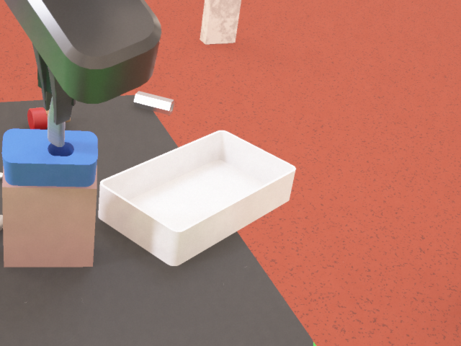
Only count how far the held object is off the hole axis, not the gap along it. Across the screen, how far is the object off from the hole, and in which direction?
4 mm to the left

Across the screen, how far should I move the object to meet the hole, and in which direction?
4 mm to the right

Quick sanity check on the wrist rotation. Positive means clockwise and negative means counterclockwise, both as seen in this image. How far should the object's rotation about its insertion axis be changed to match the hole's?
-31.4°

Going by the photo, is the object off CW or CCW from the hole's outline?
It's off 31.4° CW.

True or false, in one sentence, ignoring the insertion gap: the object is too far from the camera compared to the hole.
True, it is too far from the camera.

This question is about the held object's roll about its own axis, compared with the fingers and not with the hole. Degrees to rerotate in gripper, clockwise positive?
+28.5°

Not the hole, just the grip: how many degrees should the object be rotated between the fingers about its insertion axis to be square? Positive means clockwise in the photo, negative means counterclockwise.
28.5°
